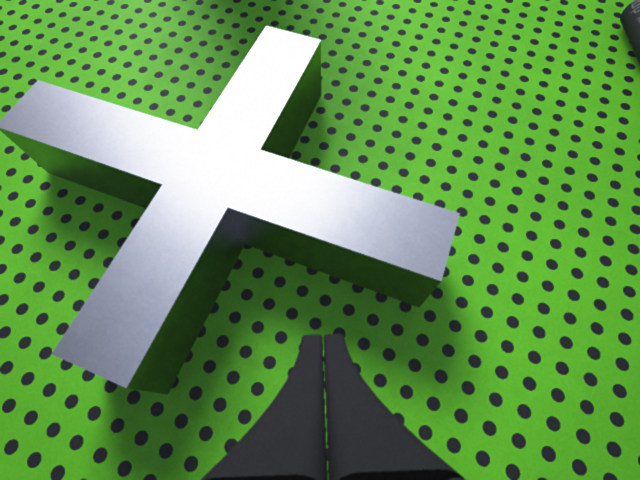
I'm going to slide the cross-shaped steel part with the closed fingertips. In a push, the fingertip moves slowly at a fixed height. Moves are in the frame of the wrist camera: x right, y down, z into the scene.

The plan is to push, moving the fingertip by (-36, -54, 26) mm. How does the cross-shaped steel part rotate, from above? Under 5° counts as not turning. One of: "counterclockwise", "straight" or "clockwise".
straight

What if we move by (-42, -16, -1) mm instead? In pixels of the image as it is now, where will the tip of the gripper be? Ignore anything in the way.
(167, 297)
